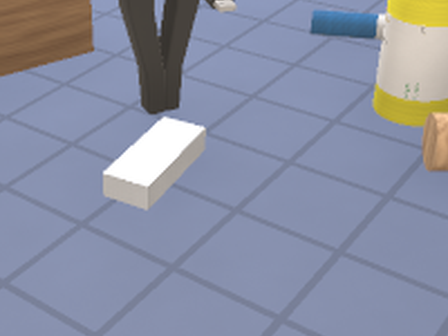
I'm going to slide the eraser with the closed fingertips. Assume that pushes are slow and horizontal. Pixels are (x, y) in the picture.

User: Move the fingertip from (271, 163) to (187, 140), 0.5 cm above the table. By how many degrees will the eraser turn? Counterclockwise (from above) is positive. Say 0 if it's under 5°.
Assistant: 25
